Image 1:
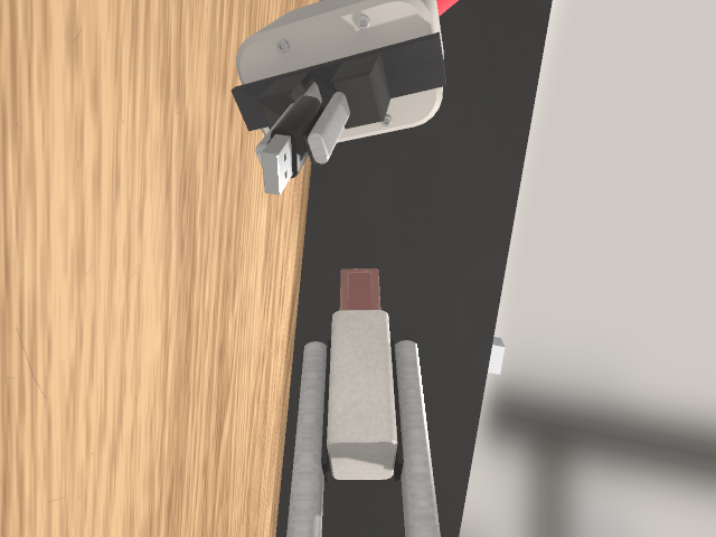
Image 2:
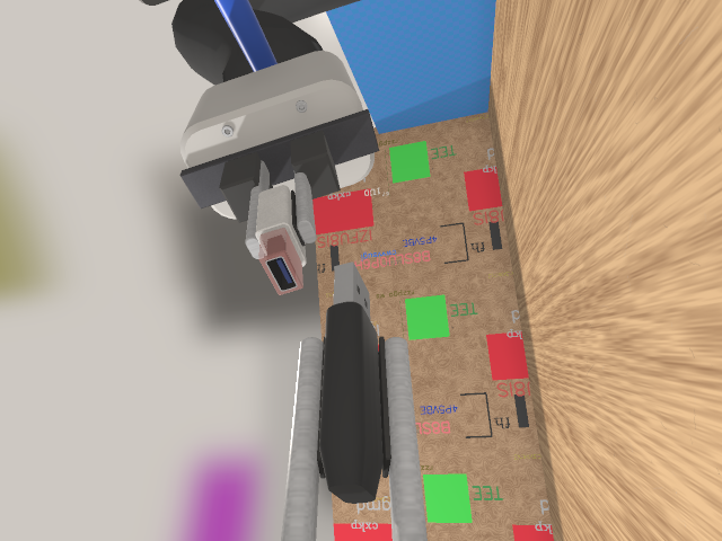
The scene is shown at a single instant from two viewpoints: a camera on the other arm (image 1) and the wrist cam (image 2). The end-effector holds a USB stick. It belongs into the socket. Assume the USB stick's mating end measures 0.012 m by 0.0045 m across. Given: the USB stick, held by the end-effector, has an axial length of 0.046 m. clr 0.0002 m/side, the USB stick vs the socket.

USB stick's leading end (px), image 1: (270, 174)
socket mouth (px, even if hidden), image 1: (360, 290)
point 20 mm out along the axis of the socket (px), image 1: (359, 234)
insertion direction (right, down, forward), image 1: [0.01, 0.72, -0.69]
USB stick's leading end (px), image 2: (352, 279)
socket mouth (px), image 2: (281, 274)
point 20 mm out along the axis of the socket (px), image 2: (281, 320)
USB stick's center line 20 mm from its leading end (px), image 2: (352, 354)
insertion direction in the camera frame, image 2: [-0.14, -0.62, 0.77]
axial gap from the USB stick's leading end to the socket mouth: 28.7 mm
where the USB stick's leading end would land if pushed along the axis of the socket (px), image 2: (339, 215)
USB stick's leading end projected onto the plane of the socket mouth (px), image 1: (253, 250)

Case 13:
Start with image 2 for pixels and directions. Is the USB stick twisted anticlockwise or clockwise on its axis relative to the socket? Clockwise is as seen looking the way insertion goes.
anticlockwise

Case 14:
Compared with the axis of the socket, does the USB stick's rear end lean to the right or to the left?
left

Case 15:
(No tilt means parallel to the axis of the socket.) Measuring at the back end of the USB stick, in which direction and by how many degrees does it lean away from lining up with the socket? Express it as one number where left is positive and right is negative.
+7°

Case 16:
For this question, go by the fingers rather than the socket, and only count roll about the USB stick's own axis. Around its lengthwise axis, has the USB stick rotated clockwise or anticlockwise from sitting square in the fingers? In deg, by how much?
anticlockwise, 19 degrees

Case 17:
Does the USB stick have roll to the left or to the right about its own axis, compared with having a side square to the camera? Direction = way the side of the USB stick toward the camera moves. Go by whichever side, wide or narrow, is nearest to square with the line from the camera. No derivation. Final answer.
left

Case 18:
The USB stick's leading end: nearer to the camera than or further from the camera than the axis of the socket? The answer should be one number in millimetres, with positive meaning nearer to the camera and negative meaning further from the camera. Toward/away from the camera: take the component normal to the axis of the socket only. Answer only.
19.4

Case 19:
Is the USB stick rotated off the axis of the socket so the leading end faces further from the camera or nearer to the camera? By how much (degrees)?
nearer, 9 degrees

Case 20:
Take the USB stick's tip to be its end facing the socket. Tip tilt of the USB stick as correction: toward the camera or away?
As correction, the tip should be tilted 9° away from the camera.

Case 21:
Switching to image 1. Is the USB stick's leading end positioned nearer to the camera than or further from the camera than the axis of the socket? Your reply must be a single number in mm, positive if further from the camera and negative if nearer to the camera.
-9.8

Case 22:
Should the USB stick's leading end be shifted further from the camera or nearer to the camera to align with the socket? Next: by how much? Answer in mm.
further, 9.8 mm
